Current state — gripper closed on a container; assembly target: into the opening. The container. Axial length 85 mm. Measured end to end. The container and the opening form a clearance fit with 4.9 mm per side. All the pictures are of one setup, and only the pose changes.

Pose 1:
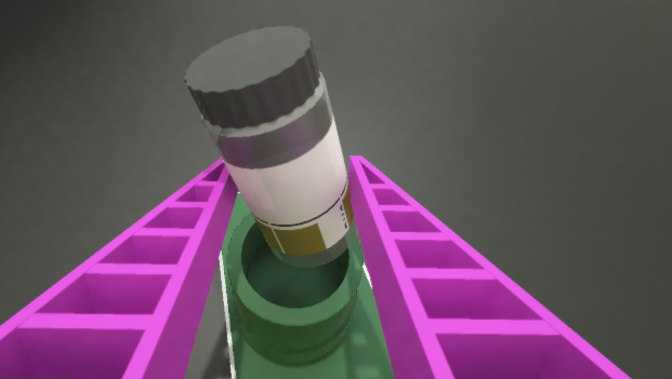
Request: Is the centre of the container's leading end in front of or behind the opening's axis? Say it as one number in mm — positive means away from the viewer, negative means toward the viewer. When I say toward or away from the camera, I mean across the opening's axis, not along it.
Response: 4.3
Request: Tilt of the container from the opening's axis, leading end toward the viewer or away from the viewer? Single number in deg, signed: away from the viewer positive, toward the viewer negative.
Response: -4
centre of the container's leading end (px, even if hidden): (312, 227)

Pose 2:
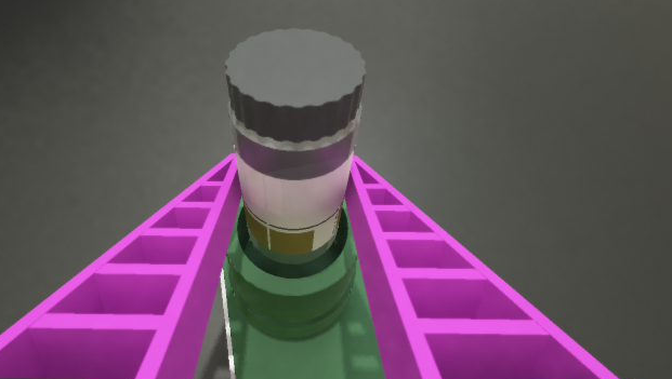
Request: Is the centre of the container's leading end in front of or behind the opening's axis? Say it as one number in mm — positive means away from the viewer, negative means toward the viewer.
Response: 0.0
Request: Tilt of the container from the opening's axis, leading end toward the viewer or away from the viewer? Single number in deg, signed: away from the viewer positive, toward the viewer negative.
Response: 0
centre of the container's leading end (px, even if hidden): (292, 222)
